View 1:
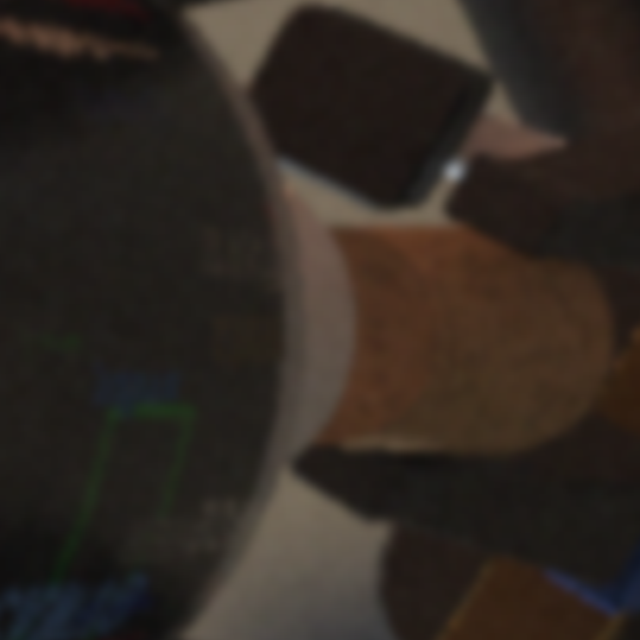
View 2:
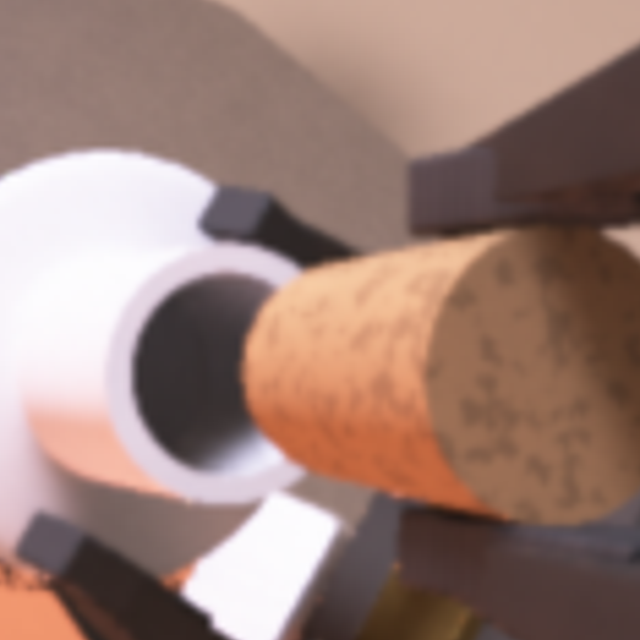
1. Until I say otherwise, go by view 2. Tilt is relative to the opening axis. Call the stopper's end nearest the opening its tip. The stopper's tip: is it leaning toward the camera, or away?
toward
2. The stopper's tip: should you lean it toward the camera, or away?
away
